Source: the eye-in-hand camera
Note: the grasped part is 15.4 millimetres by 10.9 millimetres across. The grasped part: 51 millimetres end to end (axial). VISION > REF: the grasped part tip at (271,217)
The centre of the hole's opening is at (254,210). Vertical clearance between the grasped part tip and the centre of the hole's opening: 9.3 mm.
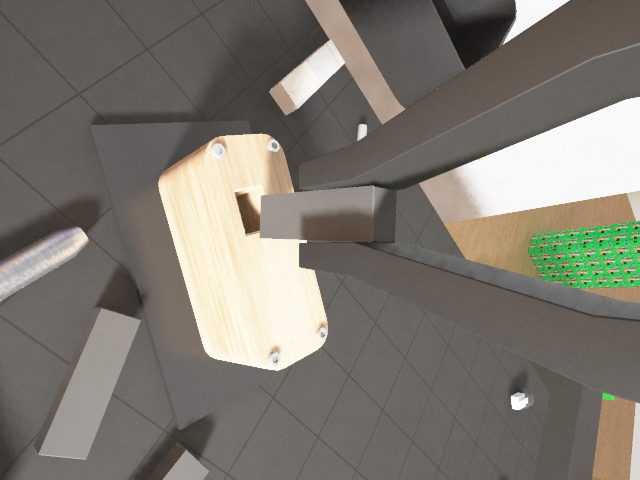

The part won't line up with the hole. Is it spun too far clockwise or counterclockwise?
It's spun 14° too far clockwise.
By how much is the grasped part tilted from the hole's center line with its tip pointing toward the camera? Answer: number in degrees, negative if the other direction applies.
0
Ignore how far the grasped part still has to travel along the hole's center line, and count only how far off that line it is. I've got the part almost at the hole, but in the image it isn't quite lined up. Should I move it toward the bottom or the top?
top
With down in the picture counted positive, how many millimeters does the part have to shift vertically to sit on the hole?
-5 mm
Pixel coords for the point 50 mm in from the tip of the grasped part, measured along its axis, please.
(381,215)
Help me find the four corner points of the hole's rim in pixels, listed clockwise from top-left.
(235,191), (261,187), (271,227), (247,233)
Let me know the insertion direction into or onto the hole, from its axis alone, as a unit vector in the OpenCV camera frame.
[-0.66, 0.10, 0.74]
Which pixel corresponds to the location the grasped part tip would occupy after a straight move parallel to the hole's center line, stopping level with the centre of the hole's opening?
(257,221)
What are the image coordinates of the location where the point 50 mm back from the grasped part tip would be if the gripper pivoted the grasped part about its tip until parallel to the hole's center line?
(375,188)
